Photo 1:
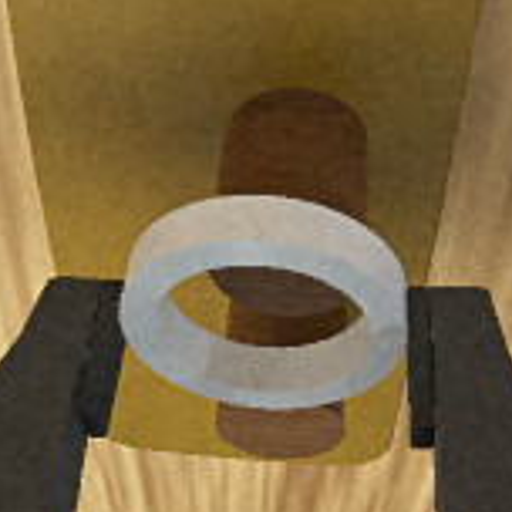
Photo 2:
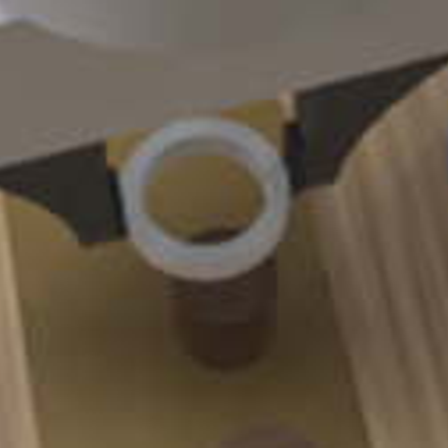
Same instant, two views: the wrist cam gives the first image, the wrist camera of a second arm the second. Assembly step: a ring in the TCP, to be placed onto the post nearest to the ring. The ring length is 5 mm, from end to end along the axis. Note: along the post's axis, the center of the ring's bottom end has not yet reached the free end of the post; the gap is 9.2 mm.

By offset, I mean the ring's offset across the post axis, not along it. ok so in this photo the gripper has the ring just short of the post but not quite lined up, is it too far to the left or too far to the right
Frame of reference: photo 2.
too far to the left
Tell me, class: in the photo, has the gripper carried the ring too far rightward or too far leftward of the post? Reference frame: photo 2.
It has carried it too far leftward.
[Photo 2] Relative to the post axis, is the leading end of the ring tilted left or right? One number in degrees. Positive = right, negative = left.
0.1
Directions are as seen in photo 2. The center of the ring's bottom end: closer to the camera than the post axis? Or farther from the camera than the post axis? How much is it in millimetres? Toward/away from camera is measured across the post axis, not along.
7.5 mm farther
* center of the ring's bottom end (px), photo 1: (266, 288)
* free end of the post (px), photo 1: (286, 268)
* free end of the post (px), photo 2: (224, 274)
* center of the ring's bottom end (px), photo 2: (204, 206)
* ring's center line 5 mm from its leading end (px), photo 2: (204, 191)
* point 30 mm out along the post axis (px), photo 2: (223, 183)
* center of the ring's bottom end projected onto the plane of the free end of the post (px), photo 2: (205, 233)
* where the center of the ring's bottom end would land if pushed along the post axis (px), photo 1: (273, 217)
